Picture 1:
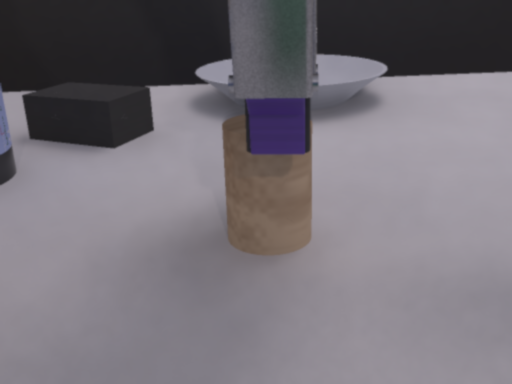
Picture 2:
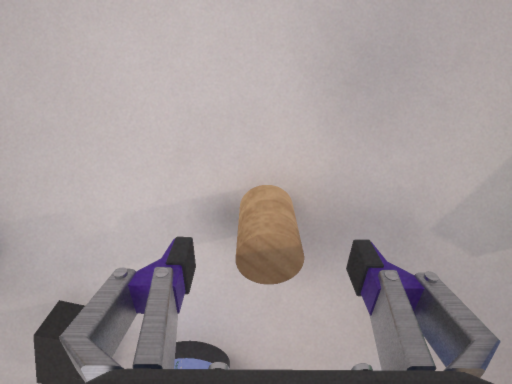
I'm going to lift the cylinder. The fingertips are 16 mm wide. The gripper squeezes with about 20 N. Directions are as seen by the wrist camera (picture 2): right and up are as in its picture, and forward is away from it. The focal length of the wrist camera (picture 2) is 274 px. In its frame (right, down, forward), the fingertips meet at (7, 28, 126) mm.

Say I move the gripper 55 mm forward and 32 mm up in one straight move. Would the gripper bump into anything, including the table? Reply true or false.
true
